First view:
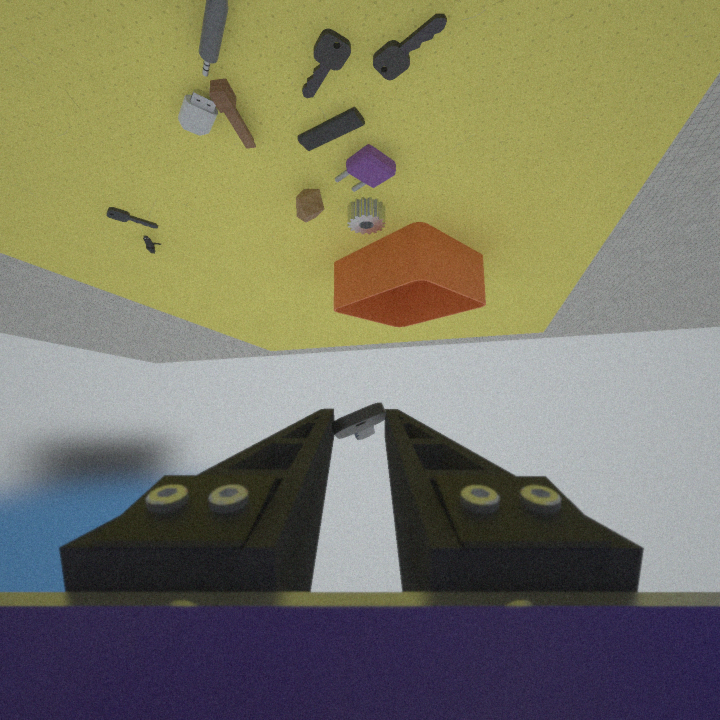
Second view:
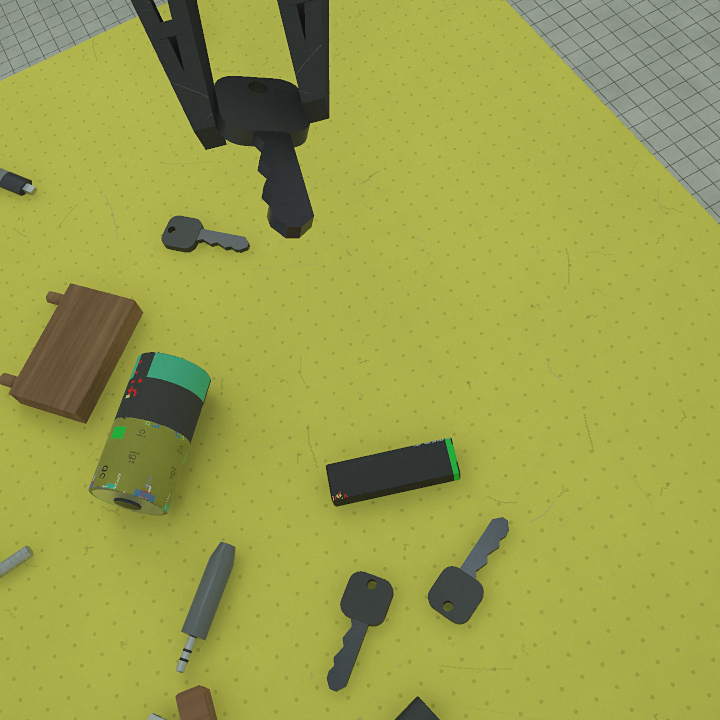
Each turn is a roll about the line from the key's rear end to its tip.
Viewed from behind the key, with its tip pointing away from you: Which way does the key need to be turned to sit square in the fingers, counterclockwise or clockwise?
Clockwise
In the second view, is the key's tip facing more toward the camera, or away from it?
Toward
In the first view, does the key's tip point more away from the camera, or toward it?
Away
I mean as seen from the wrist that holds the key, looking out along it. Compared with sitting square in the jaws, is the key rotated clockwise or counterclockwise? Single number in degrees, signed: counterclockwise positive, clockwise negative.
23
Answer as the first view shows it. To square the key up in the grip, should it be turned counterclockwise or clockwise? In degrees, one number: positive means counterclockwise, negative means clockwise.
-23
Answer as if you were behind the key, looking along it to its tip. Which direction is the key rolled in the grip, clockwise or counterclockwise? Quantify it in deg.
Counterclockwise, 23°
